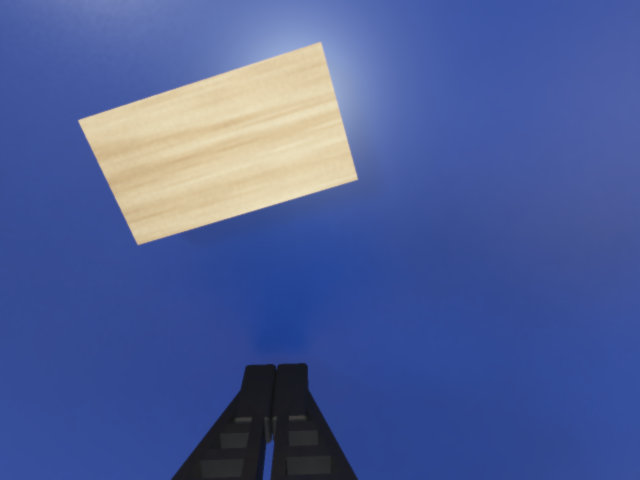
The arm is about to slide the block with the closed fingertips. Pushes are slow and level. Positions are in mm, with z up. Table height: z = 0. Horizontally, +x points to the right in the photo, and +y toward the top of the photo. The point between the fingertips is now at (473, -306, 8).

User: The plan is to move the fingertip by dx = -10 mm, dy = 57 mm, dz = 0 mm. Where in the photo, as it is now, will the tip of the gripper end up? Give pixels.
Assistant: (223, 172)

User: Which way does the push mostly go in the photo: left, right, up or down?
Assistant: up

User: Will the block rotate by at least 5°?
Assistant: Yes.
